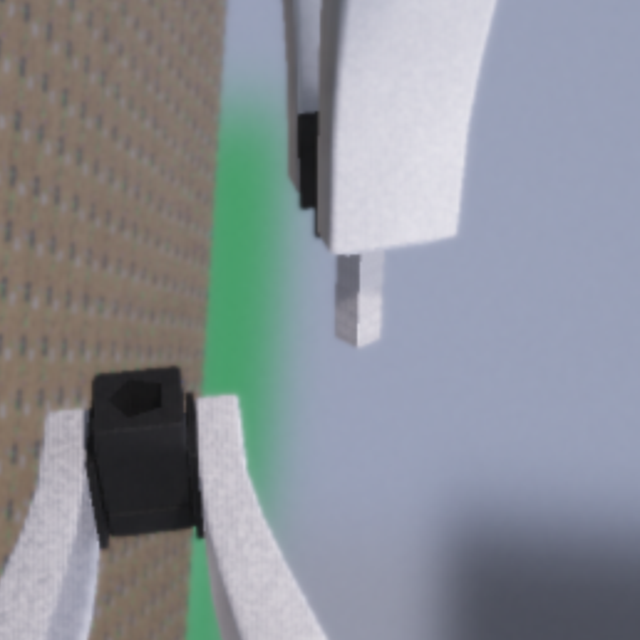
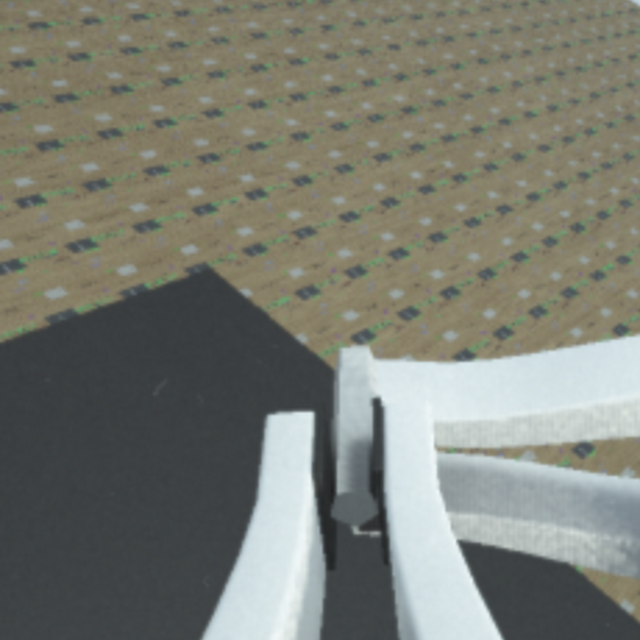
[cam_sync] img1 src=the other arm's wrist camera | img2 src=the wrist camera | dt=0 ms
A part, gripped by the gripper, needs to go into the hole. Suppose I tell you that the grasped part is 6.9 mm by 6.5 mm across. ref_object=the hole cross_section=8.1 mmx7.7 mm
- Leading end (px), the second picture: (355, 361)
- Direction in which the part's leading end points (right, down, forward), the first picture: [0.01, 0.82, 0.57]
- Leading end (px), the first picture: (356, 333)
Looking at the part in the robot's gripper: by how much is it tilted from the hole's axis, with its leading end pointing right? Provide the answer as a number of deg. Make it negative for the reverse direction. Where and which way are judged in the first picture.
0
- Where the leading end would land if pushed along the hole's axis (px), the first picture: (356, 341)
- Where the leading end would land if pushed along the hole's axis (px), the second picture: (355, 355)
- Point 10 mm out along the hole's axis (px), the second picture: (396, 548)
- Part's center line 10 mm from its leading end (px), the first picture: (358, 280)
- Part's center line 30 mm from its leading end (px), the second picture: (354, 494)
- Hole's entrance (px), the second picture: (393, 506)
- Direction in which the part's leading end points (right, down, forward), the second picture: [-0.11, -0.51, 0.85]
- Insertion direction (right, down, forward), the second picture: [-0.14, -0.51, 0.85]
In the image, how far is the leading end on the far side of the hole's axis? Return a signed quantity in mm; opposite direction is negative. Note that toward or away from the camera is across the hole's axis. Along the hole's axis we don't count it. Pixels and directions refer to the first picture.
10.2
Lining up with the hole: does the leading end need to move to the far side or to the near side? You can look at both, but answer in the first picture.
Near side
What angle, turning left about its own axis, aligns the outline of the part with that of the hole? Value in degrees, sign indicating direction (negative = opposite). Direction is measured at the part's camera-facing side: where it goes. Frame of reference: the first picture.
6
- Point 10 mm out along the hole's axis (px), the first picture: (130, 344)
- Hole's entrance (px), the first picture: (137, 397)
